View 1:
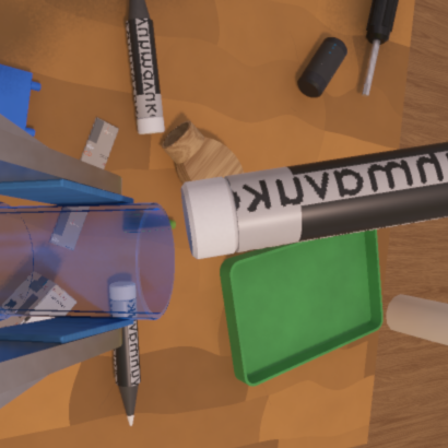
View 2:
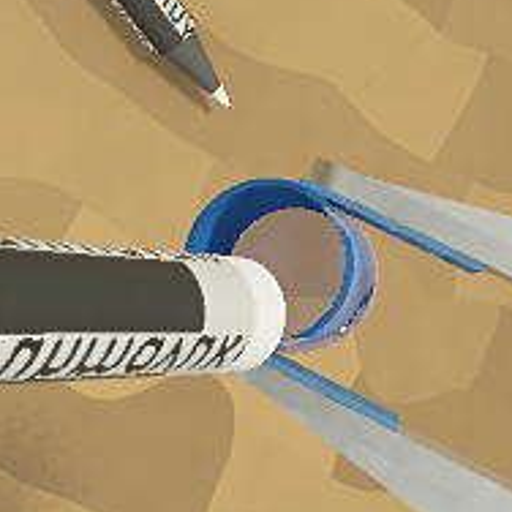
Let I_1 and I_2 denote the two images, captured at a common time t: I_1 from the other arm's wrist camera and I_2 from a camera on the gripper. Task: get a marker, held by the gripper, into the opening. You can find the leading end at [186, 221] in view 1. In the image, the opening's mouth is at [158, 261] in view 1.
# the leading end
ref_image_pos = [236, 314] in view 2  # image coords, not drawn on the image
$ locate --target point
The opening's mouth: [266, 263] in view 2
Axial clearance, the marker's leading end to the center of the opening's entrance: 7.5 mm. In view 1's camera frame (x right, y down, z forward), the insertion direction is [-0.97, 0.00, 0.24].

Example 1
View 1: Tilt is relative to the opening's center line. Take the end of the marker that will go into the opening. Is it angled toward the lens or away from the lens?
Toward the lens

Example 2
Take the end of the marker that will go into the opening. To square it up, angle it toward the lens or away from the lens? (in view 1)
Away from the lens

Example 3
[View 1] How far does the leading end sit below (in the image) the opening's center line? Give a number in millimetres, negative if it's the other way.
-9.7

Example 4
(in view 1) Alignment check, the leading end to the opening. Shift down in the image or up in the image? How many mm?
9.7 mm down

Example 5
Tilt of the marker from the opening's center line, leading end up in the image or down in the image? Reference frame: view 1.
down

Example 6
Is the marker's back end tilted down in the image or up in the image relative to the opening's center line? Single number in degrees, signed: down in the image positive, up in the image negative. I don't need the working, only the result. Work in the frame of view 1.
-9
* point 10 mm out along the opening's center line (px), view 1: [197, 261]
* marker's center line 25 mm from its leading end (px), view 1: [286, 205]
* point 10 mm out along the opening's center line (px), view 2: [259, 260]
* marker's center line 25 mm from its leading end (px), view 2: [154, 313]
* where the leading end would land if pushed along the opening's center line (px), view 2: [242, 315]
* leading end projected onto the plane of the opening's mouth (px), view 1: [157, 222]
